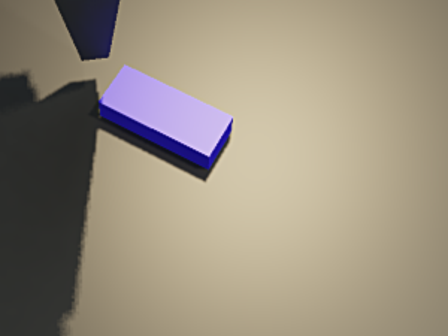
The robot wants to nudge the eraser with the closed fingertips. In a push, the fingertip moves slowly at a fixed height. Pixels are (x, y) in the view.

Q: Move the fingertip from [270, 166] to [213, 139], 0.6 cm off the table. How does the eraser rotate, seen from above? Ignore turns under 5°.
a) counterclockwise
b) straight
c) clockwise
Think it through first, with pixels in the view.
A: In the view, it goes mostly left.
The center of mass is at [165, 116].
The push's line passes through the center of mass.
Pushing left, through the center of mass, slides it with almost no turn.
Answer: b
